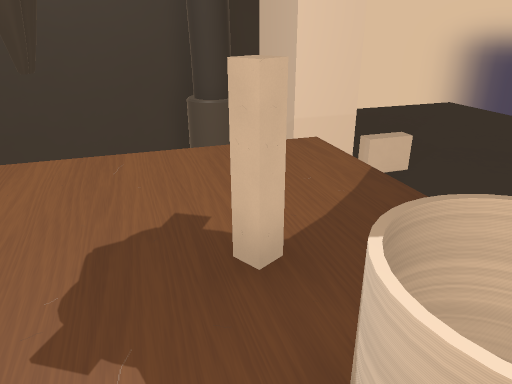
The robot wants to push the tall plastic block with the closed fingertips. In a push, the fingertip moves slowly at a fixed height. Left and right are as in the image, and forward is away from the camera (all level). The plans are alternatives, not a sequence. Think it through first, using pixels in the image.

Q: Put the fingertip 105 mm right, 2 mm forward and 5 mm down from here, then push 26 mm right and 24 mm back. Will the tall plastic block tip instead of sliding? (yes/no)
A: Center of mass: (258, 166)
Path: (220, 81) to (267, 87)
The push is 100 mm up, and the edge of the base is 11 mm past the center of mass.
Tipping takes table friction over about 0.1, and most tables have more.
Answer: yes

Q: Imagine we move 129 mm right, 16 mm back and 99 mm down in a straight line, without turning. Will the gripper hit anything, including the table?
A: Path of the gripper's tip: (27, 73) to (263, 246)
Height above the table: 105 mm to 6 mm
After 127 mm, a finger hits the tall plastic block at (227, 56).
Answer: Yes.
